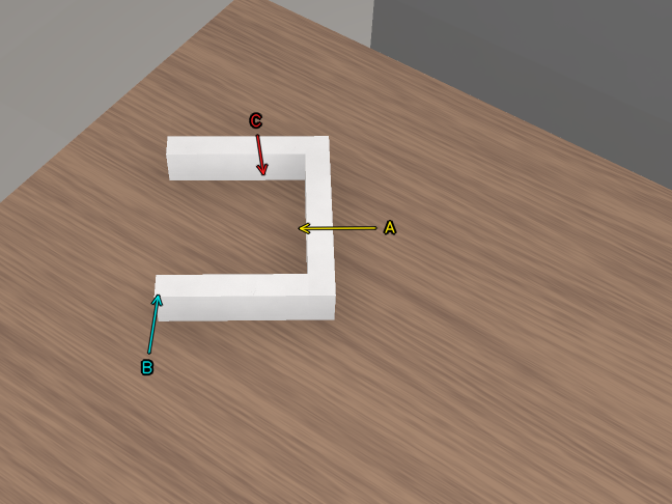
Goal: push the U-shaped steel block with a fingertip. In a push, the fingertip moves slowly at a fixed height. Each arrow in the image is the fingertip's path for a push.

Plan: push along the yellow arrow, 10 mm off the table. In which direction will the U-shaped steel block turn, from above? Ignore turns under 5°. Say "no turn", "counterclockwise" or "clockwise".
no turn

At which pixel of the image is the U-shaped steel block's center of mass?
[269, 224]
